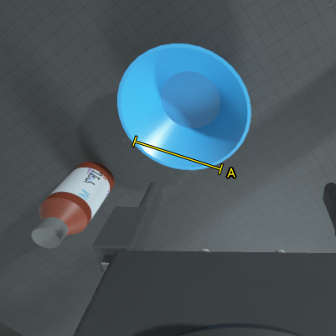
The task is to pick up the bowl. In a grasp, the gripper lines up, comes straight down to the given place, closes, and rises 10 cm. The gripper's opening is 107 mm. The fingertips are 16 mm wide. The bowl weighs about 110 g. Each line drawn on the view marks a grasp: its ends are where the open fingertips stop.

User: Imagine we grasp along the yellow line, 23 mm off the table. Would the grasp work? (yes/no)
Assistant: no
